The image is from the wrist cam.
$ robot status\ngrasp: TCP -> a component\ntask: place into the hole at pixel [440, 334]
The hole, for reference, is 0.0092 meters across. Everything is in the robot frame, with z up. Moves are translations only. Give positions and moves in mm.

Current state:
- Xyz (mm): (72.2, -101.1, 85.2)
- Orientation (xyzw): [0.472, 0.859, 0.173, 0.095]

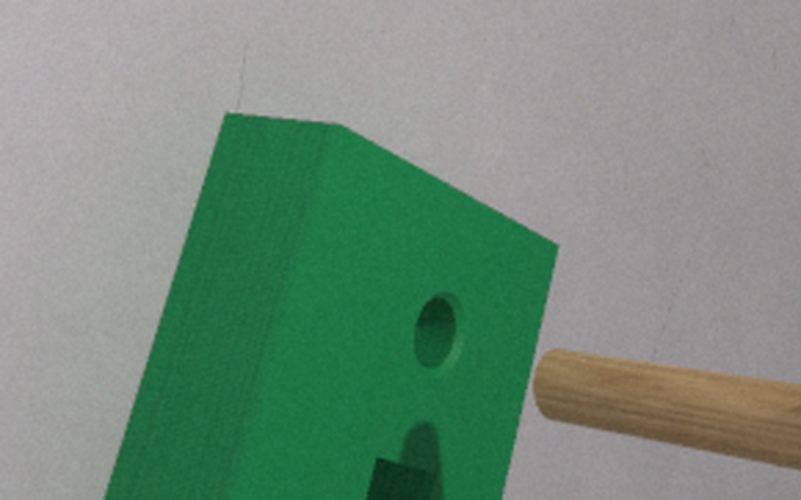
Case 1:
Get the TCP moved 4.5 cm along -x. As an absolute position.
(27.2, -101.1, 85.2)

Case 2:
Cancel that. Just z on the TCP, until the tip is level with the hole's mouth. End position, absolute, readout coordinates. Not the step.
(72.2, -101.1, 63.7)

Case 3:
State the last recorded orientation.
[0.472, 0.859, 0.173, 0.095]
